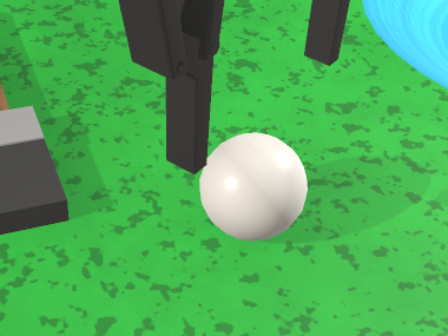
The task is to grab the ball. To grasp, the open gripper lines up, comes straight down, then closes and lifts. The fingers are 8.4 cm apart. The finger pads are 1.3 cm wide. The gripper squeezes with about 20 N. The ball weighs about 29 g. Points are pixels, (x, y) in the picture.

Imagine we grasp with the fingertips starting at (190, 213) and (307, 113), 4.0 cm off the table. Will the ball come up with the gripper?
No
